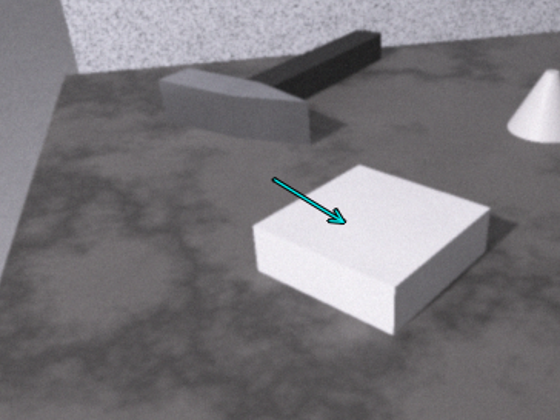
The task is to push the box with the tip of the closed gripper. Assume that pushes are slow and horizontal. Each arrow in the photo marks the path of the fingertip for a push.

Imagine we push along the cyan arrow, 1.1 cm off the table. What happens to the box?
It slides along with almost no turn.
